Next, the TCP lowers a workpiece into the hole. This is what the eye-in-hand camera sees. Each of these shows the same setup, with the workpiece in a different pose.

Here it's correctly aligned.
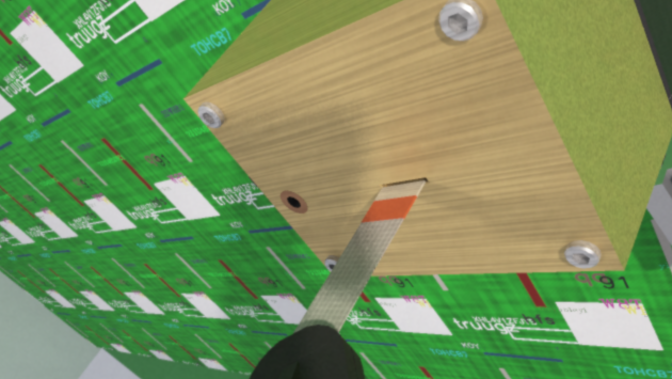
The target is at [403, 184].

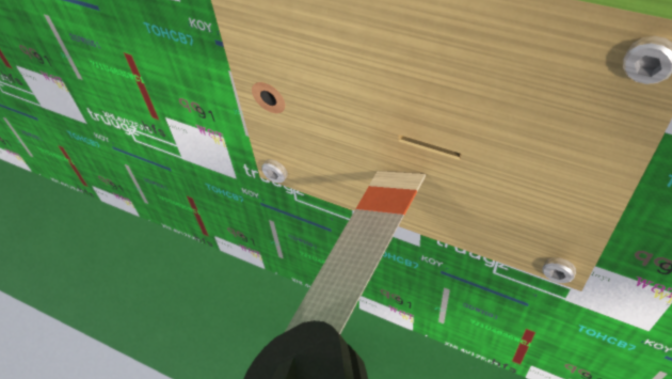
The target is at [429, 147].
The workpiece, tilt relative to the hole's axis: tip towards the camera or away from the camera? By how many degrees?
towards, 2 deg
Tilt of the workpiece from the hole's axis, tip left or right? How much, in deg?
left, 1 deg
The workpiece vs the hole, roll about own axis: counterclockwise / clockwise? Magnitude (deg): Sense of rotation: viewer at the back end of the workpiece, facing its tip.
counterclockwise, 20 deg
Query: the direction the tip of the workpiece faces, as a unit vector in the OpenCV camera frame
[0.47, -0.81, 0.36]

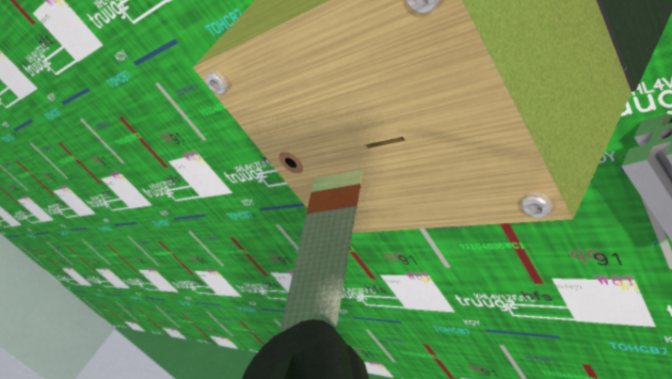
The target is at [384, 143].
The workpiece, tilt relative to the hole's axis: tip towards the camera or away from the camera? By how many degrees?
away, 13 deg
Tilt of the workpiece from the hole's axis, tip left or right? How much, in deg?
left, 17 deg
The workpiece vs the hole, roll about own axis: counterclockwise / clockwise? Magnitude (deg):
clockwise, 16 deg
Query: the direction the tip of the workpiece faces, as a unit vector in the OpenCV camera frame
[0.17, -0.82, 0.55]

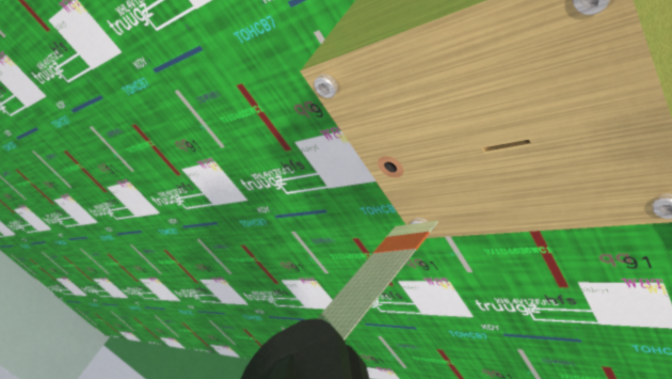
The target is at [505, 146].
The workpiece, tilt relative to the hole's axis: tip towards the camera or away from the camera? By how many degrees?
away, 11 deg
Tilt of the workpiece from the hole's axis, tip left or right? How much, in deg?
right, 7 deg
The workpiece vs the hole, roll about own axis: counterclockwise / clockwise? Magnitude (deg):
counterclockwise, 1 deg
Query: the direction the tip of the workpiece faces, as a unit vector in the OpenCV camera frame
[0.55, -0.61, 0.57]

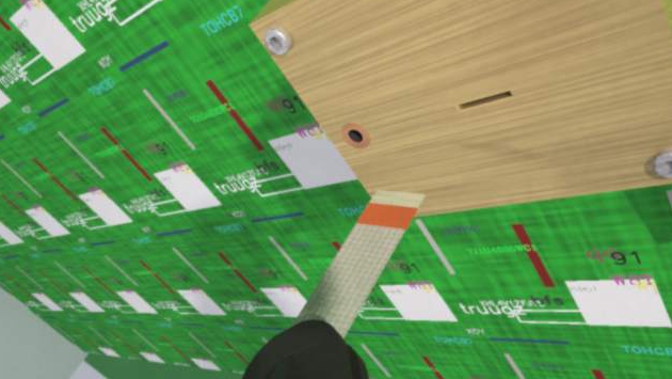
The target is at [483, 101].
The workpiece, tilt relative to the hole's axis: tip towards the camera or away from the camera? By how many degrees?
away, 2 deg
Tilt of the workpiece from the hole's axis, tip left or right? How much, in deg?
right, 1 deg
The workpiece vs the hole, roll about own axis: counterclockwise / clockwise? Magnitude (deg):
clockwise, 17 deg
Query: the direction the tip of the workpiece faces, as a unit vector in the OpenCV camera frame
[0.47, -0.74, 0.48]
